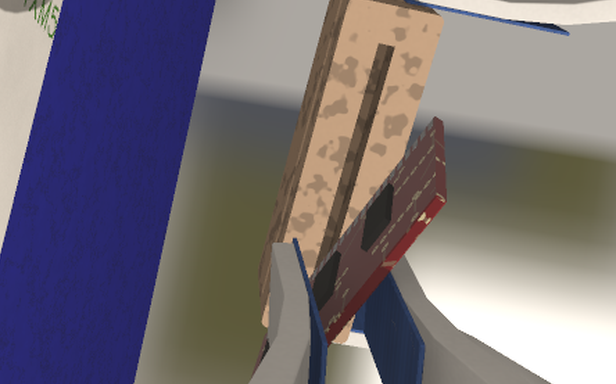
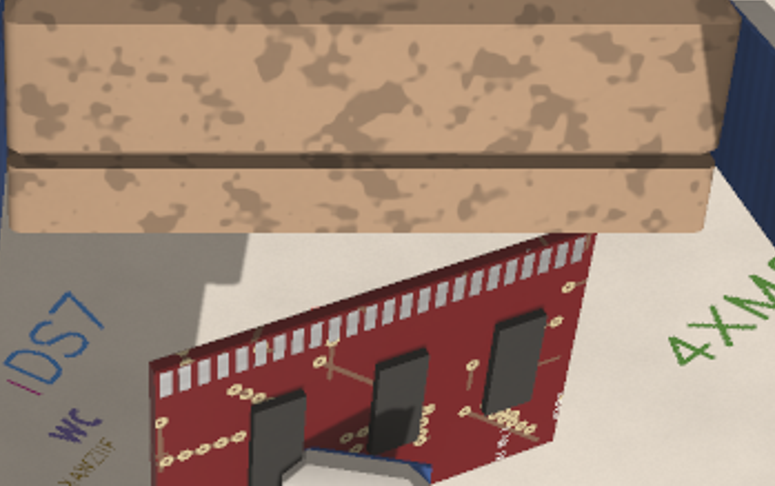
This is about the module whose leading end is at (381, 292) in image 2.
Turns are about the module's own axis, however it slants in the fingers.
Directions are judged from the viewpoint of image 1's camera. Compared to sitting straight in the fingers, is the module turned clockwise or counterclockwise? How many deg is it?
31° clockwise

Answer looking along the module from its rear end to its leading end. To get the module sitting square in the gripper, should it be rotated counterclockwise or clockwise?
Counterclockwise
